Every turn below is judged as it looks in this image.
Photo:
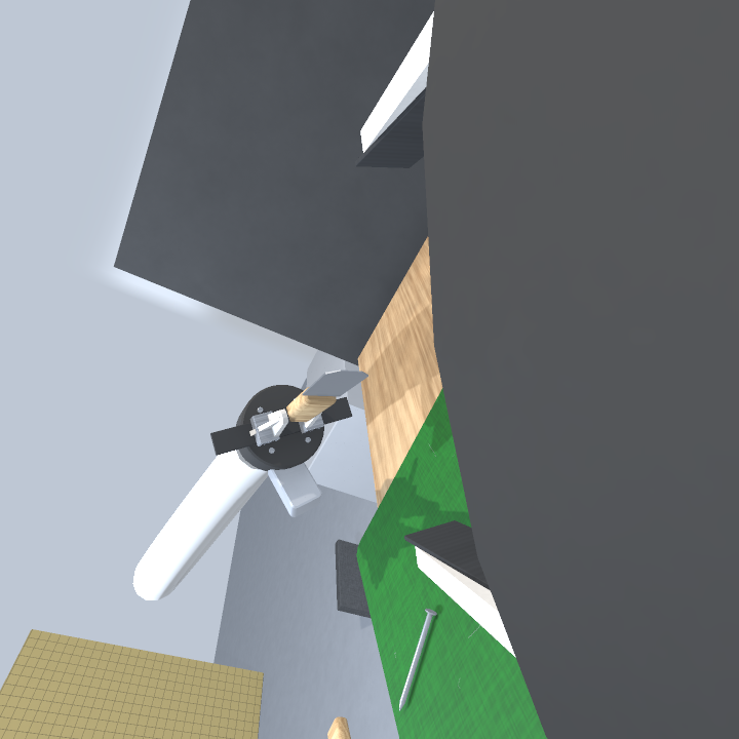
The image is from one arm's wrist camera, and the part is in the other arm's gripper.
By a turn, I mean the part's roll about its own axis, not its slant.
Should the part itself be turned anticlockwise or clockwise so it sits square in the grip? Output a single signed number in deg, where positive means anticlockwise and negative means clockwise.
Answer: 16
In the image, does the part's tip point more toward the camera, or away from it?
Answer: Toward
